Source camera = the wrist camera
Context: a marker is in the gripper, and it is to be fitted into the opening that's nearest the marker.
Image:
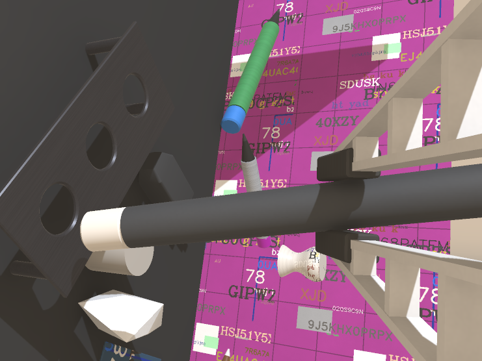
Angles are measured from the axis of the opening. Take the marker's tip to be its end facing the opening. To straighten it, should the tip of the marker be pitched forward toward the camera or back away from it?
The tip should be pitched back away from the camera.

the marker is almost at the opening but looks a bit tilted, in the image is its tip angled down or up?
its tip is angled down.

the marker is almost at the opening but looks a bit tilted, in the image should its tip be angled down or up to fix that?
its tip should be angled up.

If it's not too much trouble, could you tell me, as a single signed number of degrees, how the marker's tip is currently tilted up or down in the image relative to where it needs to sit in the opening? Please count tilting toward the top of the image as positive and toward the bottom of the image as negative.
-8.5°

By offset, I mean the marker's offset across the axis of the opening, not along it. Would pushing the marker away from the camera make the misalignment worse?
Yes

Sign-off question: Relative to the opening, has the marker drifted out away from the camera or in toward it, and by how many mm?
Out away from the camera, 1 mm

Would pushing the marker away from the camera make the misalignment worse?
Yes

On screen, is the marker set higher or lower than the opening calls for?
lower
